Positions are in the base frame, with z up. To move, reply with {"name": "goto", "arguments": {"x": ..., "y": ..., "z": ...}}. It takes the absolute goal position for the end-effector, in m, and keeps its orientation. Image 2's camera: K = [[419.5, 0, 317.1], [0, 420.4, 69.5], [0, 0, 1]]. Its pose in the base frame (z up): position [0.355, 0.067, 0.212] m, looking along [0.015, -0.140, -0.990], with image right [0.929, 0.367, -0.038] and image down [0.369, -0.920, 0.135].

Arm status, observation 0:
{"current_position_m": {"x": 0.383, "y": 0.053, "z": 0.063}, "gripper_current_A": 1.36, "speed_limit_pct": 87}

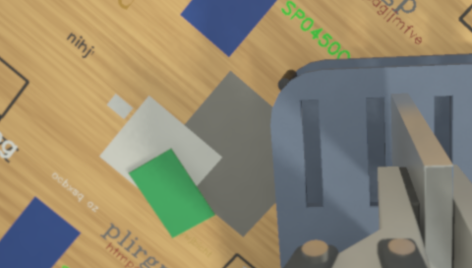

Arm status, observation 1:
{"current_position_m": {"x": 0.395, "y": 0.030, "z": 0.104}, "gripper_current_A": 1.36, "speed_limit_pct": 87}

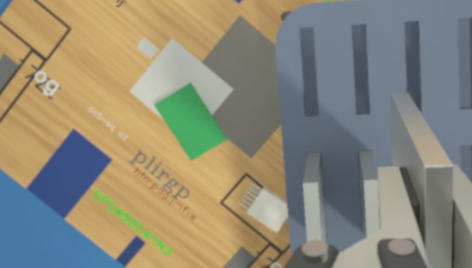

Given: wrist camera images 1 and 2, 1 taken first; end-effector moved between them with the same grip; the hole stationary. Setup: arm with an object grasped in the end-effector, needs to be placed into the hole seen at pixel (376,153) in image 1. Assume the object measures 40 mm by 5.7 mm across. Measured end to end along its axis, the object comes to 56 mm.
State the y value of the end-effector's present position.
0.030 m

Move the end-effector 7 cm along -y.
{"name": "goto", "arguments": {"x": 0.395, "y": -0.040, "z": 0.104}}

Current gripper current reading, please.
1.36 A
